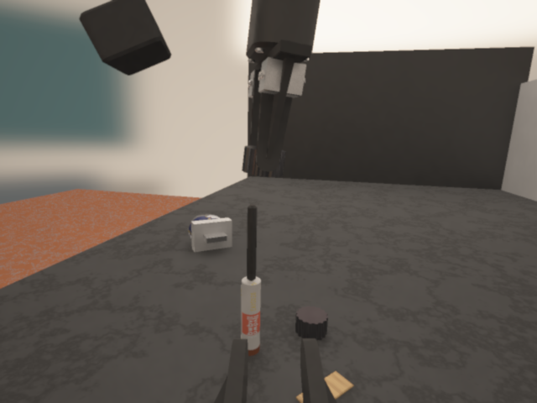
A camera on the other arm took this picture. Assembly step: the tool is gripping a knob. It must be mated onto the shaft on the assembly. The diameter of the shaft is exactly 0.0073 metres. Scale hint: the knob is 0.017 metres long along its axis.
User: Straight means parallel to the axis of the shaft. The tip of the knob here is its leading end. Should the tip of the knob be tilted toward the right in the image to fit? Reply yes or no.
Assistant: yes

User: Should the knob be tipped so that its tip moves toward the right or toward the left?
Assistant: Its tip should move toward the right.

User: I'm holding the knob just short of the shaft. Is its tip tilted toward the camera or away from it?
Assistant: Away from the camera.

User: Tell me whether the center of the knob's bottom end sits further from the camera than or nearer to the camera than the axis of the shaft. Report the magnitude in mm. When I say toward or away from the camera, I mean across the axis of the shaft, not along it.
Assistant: Hard to tell from this view: somewhere between 16.0 mm nearer and 1.0 mm nearer. I'd look again from closer, or from another side.
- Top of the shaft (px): [252, 204]
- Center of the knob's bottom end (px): [262, 172]
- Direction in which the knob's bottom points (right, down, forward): [-0.13, 0.96, 0.26]
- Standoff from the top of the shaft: 24.6 mm
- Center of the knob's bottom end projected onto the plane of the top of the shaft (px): [261, 207]
